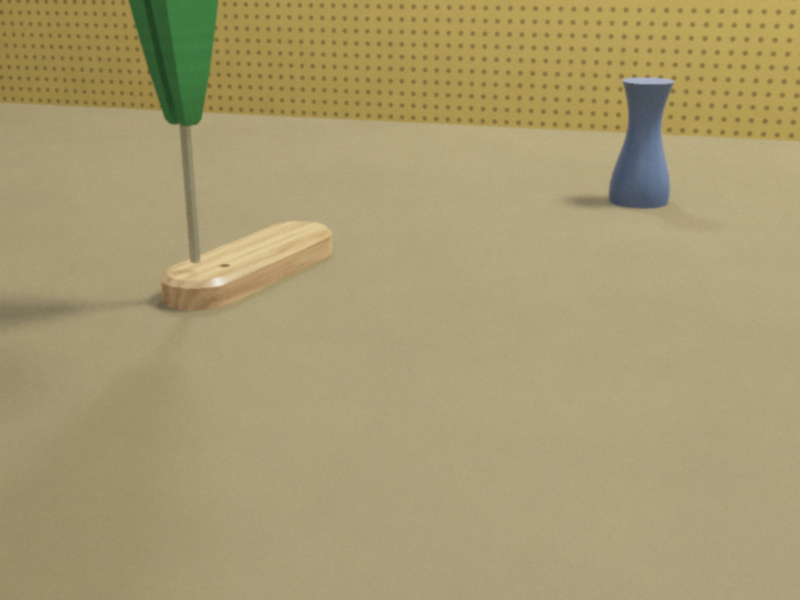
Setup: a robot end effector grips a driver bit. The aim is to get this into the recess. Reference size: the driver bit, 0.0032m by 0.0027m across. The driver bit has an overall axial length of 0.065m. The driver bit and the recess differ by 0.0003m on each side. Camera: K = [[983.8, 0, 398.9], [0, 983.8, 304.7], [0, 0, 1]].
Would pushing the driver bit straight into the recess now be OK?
No. Roll the driver bit 9° anticlockwise, as seen from its top. Shift the driver bit 8.0 mm to the right and 3.2 mm further from the camera. Then push it straight in.

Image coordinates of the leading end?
[195, 262]

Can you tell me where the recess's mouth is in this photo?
[224, 265]

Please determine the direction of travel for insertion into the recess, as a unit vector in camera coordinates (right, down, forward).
[0.00, 0.94, 0.34]

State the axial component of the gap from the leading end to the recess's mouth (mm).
2.6 mm

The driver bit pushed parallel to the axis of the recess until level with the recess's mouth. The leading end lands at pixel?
[195, 270]

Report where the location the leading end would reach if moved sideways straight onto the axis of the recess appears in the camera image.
[223, 257]

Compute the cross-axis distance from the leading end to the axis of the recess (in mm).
8.6 mm
